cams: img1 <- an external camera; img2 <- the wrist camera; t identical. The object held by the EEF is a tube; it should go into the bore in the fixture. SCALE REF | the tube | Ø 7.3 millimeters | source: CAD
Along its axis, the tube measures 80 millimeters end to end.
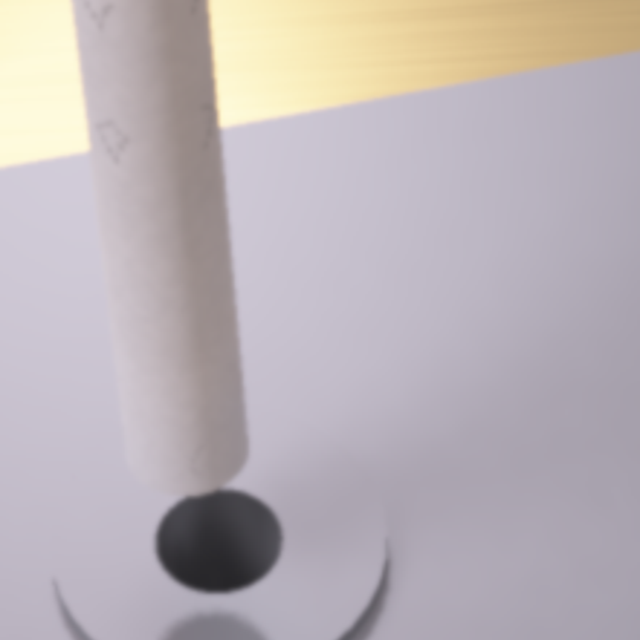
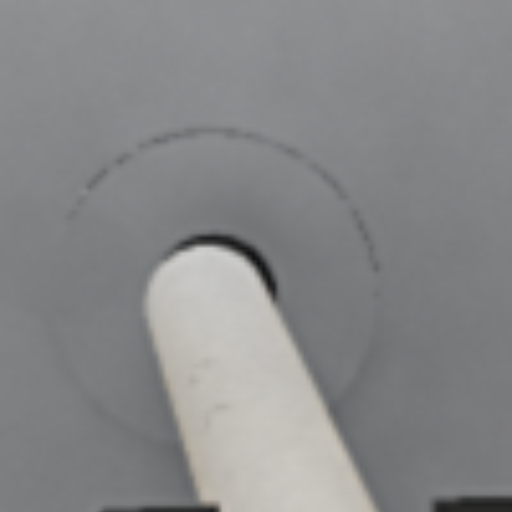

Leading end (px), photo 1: [187, 450]
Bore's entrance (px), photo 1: [218, 540]
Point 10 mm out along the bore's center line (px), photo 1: [210, 446]
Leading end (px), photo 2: [206, 305]
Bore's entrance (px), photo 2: [215, 295]
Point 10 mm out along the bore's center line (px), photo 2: [207, 327]
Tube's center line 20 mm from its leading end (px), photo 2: [236, 383]
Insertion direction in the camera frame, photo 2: [-0.05, -0.29, 0.96]
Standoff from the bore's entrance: 10.0 mm
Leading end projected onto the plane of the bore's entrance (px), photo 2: [214, 274]
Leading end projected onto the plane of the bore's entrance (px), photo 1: [197, 545]
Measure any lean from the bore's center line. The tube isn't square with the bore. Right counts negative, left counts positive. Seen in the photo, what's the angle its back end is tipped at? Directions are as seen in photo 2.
-7°
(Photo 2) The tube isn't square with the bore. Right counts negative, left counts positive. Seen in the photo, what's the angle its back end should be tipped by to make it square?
7°
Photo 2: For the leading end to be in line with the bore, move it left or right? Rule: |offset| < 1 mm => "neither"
neither
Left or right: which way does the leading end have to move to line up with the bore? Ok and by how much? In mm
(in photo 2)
0.0 mm
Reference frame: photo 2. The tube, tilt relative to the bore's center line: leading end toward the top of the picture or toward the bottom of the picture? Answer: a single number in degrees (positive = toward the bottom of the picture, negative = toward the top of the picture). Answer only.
-1
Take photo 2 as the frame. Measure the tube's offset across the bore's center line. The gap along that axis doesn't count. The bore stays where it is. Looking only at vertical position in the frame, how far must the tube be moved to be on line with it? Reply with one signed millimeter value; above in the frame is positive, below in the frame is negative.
-1.4 mm
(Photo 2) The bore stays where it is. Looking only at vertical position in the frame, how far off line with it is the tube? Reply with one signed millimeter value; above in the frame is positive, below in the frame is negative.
+1.4 mm
